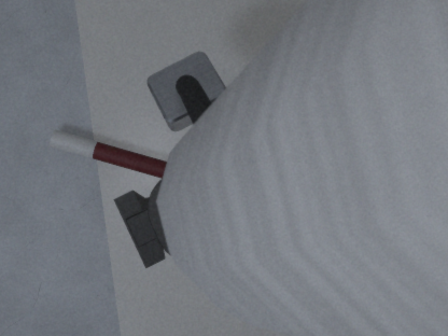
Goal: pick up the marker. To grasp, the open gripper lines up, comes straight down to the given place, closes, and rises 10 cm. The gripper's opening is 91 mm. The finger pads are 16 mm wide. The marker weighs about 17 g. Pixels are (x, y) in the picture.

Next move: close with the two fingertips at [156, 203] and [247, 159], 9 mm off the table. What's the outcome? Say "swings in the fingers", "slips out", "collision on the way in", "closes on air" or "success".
slips out
